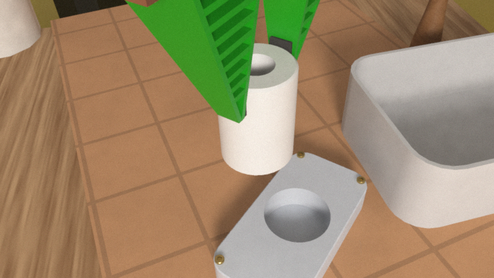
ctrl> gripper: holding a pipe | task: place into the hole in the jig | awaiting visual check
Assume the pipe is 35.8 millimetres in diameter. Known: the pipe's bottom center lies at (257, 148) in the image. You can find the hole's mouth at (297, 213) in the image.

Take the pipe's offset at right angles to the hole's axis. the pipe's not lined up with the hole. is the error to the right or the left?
to the left

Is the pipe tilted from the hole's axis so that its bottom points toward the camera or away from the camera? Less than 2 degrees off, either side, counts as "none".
none

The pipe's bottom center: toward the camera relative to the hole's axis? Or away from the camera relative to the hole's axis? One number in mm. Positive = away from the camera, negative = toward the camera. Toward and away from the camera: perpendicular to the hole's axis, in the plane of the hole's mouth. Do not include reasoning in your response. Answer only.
10.0

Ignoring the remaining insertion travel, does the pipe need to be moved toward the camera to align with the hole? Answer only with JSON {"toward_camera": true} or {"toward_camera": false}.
{"toward_camera": true}

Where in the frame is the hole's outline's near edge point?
(297, 242)

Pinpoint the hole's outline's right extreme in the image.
(330, 215)

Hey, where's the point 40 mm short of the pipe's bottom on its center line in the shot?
(256, 82)

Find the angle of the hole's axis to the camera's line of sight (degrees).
36.7 degrees

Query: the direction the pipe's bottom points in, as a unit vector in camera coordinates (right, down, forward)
[0.03, 0.72, 0.70]

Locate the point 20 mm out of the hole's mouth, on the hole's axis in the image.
(299, 190)

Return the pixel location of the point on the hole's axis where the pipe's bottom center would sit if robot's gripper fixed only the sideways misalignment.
(301, 164)

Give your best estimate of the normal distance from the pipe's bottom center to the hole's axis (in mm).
24.1 mm
